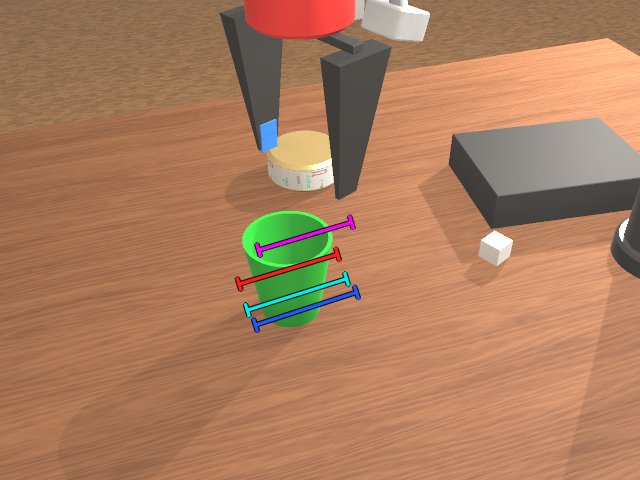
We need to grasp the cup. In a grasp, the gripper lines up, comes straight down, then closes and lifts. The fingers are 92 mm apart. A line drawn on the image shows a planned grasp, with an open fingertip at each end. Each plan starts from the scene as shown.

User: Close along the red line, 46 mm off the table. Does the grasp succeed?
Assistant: Yes.

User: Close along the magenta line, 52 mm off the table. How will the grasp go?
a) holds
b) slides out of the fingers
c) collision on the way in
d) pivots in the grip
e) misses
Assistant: c

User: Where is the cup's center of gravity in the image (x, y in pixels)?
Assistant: (289, 275)

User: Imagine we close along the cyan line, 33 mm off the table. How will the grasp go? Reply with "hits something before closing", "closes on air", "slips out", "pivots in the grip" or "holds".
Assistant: holds
